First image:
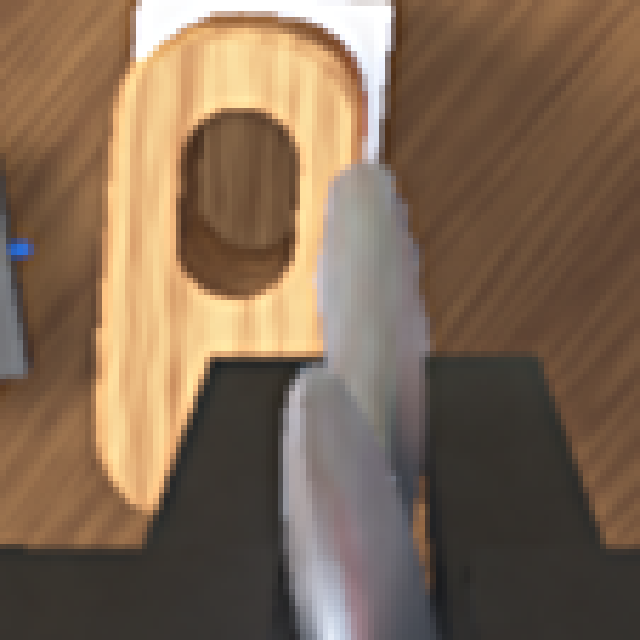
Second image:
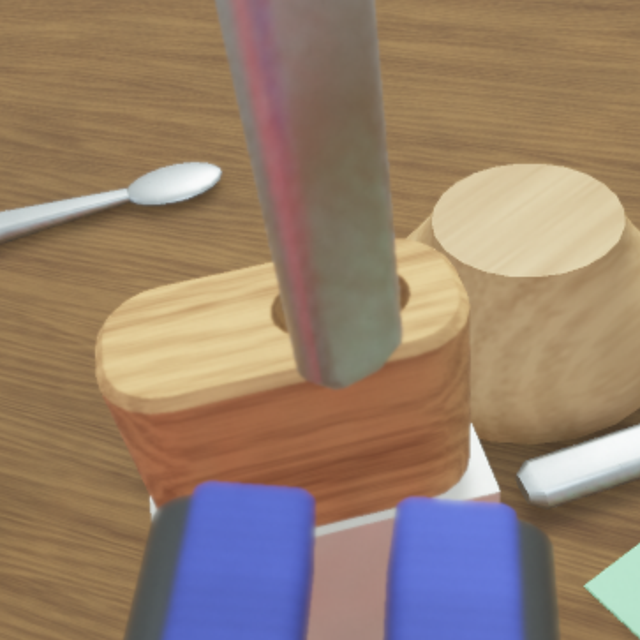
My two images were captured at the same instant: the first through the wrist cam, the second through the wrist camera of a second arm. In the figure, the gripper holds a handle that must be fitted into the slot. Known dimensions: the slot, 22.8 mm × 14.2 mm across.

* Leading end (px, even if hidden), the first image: (374, 227)
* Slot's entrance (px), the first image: (237, 204)
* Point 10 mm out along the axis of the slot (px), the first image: (231, 217)
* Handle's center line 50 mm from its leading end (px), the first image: (374, 317)
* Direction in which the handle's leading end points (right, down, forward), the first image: [0.00, -0.21, 0.98]
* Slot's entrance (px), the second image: (340, 301)
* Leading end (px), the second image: (353, 369)
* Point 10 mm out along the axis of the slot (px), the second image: (332, 250)
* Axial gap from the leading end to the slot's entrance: 0 mm
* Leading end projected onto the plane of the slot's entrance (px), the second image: (353, 370)
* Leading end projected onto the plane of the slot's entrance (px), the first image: (374, 227)
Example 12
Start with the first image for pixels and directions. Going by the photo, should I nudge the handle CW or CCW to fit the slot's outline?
Nudge it 20° CW.
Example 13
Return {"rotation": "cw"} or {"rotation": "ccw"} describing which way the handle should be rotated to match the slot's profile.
{"rotation": "cw"}
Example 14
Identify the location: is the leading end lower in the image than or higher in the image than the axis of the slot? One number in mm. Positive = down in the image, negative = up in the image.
3
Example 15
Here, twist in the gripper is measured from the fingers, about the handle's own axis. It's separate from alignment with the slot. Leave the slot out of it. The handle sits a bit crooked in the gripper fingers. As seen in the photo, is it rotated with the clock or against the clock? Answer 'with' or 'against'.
against
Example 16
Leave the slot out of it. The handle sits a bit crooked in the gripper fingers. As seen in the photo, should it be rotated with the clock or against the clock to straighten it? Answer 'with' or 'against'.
with
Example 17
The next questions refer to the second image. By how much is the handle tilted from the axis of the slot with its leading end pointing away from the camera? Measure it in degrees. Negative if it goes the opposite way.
0
